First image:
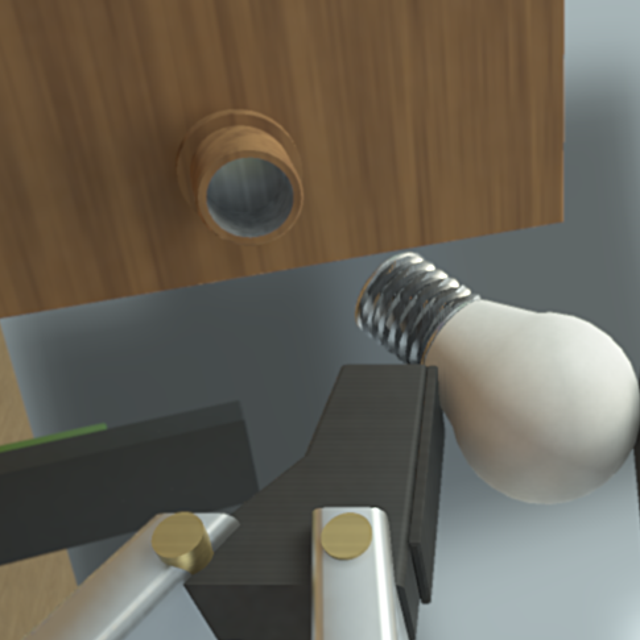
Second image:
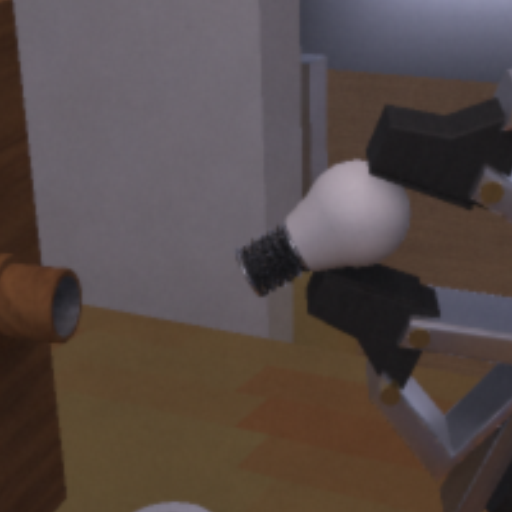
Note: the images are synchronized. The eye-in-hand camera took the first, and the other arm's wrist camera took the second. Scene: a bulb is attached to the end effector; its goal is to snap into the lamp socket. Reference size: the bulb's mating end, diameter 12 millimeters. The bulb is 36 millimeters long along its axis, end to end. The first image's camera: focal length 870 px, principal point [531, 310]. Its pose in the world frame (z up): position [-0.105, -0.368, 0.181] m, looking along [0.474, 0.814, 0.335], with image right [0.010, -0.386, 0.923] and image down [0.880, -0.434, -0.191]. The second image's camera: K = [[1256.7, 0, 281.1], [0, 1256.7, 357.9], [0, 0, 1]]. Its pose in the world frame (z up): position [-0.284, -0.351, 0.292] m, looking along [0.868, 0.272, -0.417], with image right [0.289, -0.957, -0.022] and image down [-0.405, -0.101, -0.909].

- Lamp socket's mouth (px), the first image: [250, 198]
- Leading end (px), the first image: [388, 291]
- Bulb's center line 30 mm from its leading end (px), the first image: [578, 431]
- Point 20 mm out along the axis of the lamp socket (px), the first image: [268, 245]
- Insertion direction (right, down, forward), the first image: [-0.39, -0.43, 0.81]
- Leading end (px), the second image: [248, 273]
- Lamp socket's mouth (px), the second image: [66, 306]
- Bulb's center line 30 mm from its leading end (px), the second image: [377, 202]
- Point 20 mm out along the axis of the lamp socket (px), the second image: [151, 314]
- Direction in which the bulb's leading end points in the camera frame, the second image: [-0.87, 0.46, 0.17]
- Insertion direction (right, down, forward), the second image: [-0.96, -0.10, 0.27]
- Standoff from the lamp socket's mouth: 42.3 mm
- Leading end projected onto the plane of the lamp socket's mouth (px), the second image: [60, 257]
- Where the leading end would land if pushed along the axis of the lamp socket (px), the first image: [323, 183]
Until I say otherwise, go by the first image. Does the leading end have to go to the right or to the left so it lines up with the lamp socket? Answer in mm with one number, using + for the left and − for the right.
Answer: 11.3
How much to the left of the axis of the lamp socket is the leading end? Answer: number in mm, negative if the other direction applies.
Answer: -11.3
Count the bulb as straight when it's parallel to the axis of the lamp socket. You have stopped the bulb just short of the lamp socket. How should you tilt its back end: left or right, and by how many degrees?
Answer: Left, 22°
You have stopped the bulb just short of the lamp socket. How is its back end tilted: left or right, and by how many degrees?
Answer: Right, 22°
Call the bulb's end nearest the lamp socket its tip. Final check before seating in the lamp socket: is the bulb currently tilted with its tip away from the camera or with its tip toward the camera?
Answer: It is tilted with its tip 26° toward the camera.
